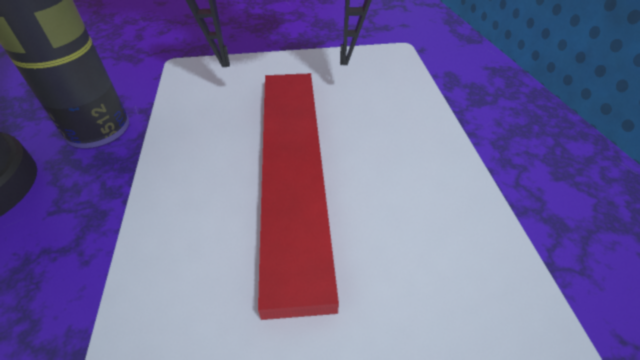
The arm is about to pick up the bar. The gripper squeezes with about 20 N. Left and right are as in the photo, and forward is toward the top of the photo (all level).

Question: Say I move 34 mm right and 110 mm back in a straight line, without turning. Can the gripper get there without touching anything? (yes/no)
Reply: yes
